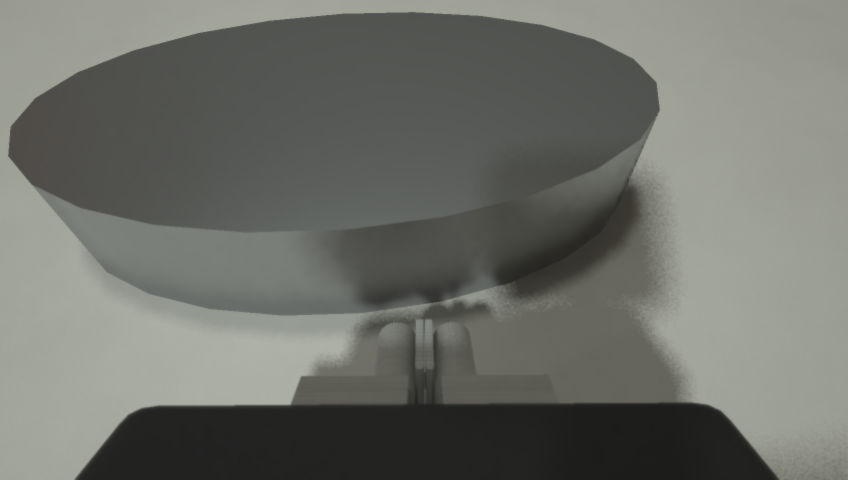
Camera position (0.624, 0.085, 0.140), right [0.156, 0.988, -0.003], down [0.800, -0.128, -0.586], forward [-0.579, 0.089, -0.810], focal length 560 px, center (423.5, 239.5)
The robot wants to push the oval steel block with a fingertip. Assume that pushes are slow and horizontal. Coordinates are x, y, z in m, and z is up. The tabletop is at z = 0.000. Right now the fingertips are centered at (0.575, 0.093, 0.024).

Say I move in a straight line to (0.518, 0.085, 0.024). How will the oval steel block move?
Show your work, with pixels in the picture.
The push goes from (424, 363) to (364, 178).
In the picture, it goes mostly up.
The center of mass is at (351, 155). Projected to the push's height, it's at (349, 144).
The push's line passes through the center of mass.
Pushing up, through the center of mass, slides it with almost no turn.
Answer: It slides along with almost no turn.

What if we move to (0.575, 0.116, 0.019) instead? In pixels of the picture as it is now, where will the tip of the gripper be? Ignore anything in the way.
(524, 356)

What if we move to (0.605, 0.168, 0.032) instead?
(838, 434)
